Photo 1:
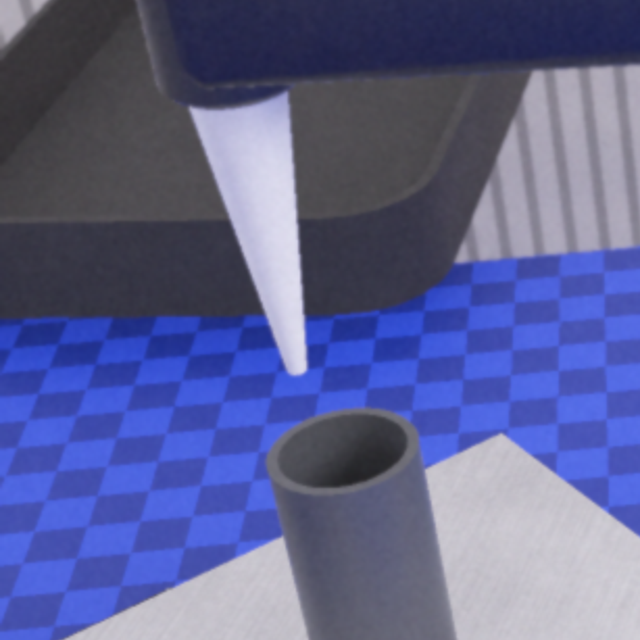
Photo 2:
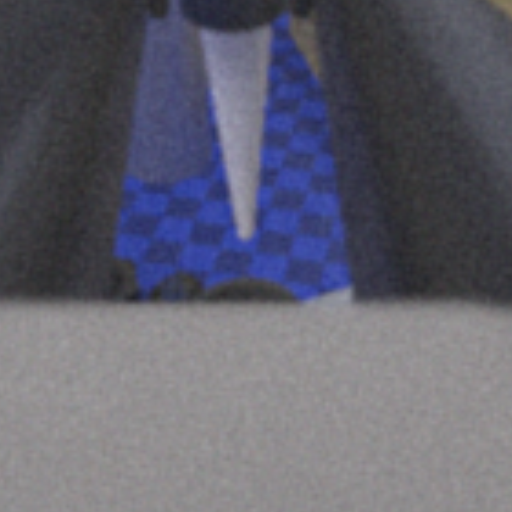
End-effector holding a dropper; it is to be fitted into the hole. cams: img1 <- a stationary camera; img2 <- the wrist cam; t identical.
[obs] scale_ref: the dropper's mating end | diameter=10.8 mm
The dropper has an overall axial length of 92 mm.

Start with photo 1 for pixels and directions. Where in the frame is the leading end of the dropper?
[297, 369]
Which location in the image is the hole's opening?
[343, 450]
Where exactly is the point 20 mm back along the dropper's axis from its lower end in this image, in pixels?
[265, 220]
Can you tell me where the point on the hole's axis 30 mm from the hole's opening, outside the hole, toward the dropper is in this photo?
[295, 232]
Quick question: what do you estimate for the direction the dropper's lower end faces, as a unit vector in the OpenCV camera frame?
[0.03, 0.82, 0.57]
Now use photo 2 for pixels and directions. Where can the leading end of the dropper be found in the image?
[245, 234]
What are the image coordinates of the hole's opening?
[247, 318]
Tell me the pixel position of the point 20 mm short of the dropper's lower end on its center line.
[240, 116]
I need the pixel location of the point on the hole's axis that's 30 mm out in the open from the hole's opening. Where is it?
[243, 142]
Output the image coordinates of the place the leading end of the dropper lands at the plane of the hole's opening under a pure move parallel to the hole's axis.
[247, 303]
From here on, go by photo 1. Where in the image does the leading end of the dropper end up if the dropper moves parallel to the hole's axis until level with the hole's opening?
[316, 455]
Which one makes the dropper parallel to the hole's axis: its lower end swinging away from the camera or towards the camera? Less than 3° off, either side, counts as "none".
none
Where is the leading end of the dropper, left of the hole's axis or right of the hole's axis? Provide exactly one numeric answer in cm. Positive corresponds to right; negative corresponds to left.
-0.32
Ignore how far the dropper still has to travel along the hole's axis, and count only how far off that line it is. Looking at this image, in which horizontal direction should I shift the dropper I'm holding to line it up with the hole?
To the right.
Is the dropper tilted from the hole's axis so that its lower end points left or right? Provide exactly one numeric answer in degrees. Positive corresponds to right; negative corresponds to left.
0
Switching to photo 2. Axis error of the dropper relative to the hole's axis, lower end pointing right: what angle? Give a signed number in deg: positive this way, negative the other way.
+1
